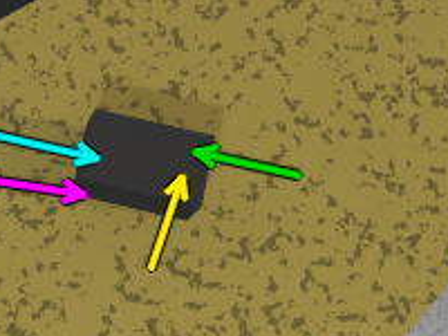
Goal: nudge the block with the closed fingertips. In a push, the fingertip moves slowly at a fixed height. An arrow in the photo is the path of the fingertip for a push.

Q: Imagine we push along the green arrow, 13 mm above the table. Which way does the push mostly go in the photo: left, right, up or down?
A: left

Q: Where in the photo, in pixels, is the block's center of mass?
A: [141, 165]

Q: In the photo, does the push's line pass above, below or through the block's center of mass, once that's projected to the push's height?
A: Above it

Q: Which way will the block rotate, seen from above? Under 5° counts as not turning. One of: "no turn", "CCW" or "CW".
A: CCW
